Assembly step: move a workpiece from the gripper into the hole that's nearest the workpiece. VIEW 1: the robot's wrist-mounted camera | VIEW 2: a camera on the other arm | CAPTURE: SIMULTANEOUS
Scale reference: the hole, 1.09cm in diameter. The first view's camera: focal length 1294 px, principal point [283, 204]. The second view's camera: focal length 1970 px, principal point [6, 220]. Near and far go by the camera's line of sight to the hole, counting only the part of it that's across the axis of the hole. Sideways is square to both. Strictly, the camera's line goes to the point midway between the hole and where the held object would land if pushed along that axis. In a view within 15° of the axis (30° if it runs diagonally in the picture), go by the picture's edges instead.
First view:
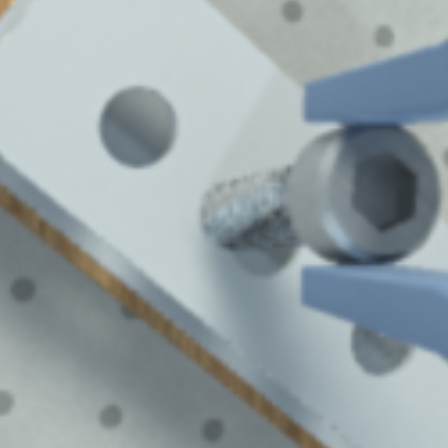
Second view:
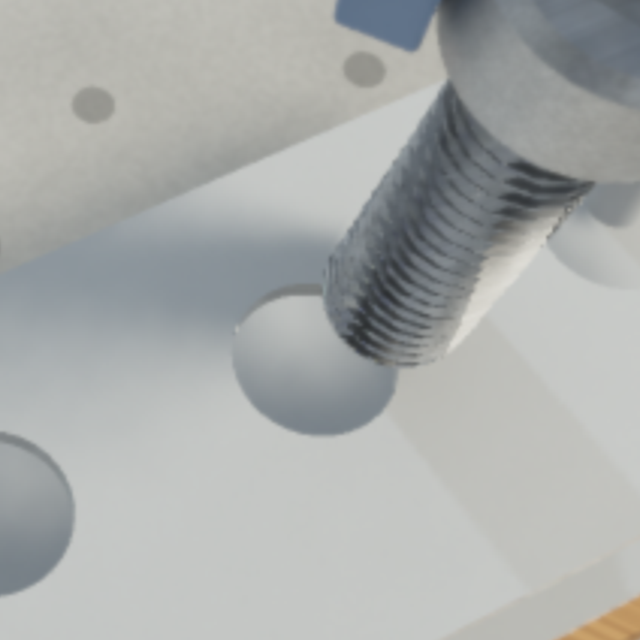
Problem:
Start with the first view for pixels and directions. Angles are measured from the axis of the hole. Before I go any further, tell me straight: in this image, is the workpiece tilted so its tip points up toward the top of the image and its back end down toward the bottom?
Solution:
No

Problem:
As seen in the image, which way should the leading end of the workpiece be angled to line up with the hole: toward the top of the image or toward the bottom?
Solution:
top

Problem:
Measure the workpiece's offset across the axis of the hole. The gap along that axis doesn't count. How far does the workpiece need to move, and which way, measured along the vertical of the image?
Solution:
2.5 mm toward the bottom

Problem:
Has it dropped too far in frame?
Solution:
No

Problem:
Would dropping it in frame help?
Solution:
Yes

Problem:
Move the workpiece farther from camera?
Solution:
Yes

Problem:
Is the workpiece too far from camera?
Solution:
No

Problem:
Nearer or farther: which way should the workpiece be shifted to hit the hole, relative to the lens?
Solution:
Farther
